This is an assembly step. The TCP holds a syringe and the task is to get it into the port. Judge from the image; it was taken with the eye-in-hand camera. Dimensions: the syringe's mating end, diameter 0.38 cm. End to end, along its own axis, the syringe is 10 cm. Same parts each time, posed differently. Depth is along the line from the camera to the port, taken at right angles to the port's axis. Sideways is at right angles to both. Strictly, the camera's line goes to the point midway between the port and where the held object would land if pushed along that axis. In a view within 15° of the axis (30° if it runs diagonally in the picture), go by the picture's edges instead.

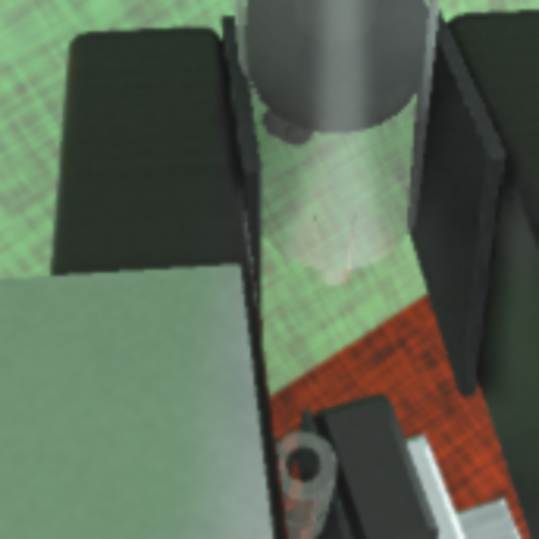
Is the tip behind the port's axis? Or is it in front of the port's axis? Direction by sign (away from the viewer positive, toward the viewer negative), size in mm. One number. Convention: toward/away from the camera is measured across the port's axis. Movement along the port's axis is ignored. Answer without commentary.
0.2

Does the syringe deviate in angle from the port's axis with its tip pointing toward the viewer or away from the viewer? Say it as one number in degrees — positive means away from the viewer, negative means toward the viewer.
-2.6

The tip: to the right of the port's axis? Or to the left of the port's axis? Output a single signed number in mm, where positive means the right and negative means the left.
-0.4
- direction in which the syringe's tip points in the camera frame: [0.06, 0.63, 0.77]

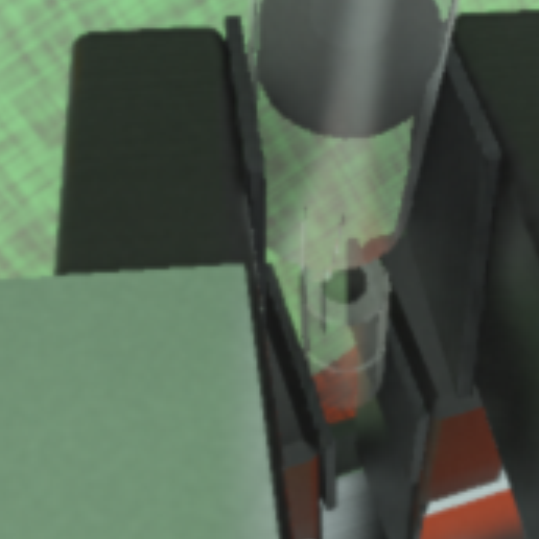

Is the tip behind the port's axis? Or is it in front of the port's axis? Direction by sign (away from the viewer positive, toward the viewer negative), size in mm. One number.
-1.5

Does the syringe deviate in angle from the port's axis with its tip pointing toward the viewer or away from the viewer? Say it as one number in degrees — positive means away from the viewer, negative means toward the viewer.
-1.9

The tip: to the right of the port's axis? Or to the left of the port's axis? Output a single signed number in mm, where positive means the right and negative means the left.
-2.7
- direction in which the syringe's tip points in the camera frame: [-0.01, 0.62, 0.79]

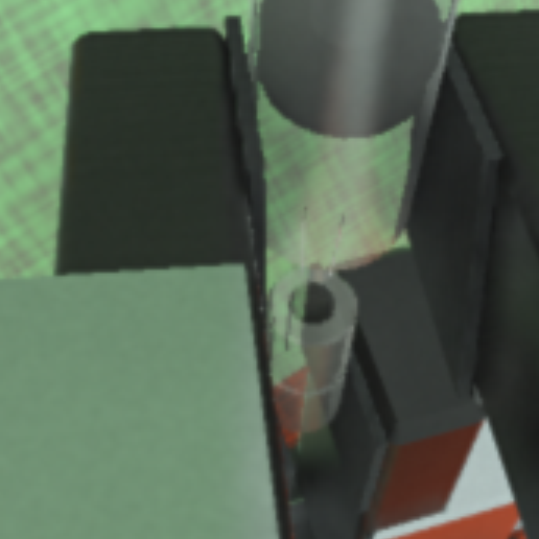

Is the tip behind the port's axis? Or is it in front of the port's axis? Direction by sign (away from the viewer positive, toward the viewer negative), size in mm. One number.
0.0

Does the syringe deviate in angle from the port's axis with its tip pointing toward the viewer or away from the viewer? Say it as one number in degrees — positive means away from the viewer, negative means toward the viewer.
0.0

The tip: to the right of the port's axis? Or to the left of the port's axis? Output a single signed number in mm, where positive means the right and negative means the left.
0.0
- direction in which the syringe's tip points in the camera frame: [-0.01, 0.62, 0.79]

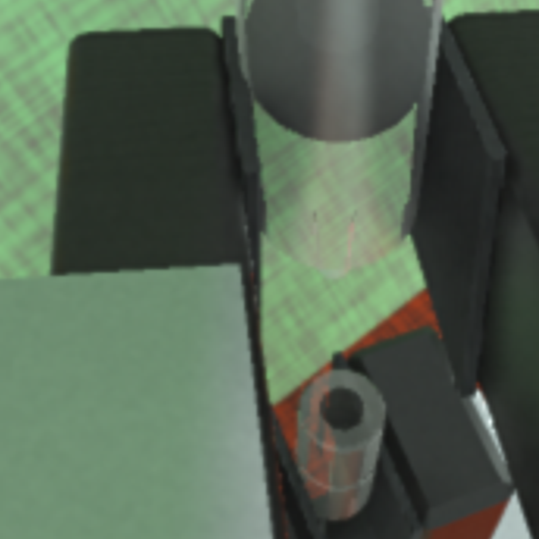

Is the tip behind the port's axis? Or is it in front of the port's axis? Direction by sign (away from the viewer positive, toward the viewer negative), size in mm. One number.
6.7

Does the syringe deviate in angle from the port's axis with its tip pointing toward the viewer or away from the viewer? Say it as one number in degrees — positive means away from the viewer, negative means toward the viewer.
0.5

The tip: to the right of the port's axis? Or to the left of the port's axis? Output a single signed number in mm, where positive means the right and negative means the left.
-2.4
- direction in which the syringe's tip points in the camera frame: [0.06, 0.60, 0.80]

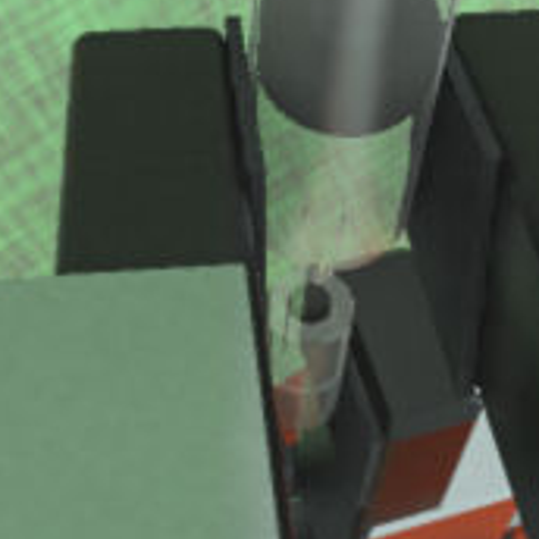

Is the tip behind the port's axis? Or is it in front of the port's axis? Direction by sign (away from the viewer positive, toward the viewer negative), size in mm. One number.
-1.7

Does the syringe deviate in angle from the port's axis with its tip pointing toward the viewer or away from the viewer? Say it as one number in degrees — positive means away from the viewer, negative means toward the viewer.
-0.2

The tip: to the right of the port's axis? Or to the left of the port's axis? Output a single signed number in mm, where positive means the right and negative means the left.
0.3
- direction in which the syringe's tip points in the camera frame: [-0.01, 0.62, 0.78]

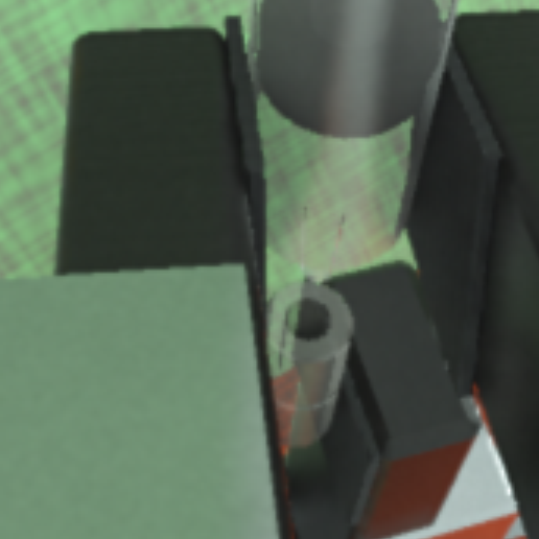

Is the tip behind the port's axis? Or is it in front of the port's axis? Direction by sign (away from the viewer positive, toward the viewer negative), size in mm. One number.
1.3

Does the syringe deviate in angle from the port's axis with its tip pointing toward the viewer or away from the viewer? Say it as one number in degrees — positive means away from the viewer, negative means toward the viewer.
0.3

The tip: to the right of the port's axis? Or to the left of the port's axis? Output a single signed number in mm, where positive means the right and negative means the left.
0.0
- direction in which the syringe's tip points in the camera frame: [-0.01, 0.62, 0.79]

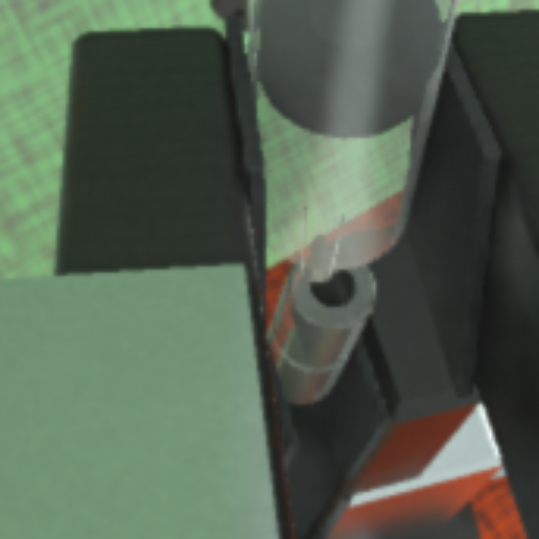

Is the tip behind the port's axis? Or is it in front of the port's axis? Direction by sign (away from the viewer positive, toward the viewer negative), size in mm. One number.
-1.9

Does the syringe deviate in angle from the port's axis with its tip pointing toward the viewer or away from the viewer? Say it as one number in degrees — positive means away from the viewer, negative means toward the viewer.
-1.7

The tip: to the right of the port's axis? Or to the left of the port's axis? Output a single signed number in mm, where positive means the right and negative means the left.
-2.1
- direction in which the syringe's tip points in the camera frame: [-0.01, 0.62, 0.79]

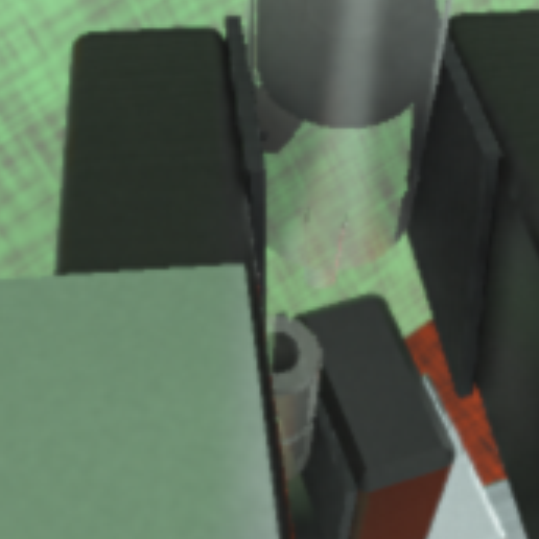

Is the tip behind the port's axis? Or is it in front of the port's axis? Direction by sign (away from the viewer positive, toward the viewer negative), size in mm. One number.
2.4

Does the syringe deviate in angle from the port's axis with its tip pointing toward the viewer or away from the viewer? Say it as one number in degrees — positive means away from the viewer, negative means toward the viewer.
0.2

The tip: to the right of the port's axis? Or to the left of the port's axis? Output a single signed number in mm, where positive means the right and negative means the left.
3.6
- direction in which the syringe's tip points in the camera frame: [0.00, 0.65, 0.76]
